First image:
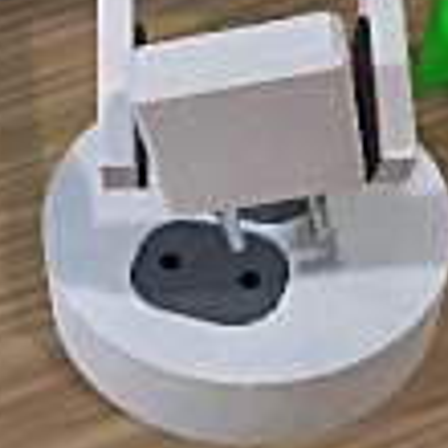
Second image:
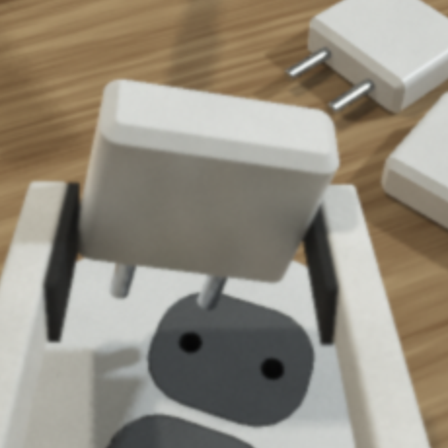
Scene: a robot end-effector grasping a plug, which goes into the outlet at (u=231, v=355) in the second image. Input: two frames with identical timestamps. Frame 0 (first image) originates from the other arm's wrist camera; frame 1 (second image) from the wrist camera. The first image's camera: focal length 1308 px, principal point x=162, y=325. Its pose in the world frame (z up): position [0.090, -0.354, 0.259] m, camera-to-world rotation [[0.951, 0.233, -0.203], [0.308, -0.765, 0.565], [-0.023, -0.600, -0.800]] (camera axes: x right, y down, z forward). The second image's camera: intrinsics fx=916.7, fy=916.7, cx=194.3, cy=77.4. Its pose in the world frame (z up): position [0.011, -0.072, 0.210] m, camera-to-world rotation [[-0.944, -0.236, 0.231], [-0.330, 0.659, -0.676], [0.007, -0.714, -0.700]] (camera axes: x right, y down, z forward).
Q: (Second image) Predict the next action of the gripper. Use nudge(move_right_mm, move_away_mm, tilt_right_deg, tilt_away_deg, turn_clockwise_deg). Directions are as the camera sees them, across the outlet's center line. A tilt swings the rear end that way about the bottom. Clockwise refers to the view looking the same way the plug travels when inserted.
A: nudge(14.8, -4.3, -12, -1, 19)
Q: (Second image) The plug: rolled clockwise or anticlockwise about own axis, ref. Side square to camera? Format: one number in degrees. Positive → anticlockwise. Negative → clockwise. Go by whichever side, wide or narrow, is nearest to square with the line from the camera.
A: 14
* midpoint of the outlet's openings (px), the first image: x=209, y=270
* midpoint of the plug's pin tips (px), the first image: x=278, y=238
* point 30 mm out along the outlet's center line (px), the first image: x=210, y=181
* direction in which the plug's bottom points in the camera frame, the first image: [0.22, 0.57, 0.79]
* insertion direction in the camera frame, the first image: [0.02, 0.60, 0.80]
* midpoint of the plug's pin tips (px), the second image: x=163, y=297
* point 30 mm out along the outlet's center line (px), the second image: x=236, y=279
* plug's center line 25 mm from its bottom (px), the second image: x=187, y=226
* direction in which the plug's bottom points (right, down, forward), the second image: [-0.21, 0.71, 0.67]
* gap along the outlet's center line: 16 mm
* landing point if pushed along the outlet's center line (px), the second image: x=164, y=336
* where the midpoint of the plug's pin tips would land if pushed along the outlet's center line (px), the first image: x=275, y=284
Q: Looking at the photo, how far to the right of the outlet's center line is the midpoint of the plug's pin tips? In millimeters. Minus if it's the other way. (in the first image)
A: 15
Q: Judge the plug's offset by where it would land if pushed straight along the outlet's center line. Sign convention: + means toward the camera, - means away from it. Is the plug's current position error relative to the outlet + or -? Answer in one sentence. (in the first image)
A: The error is +.
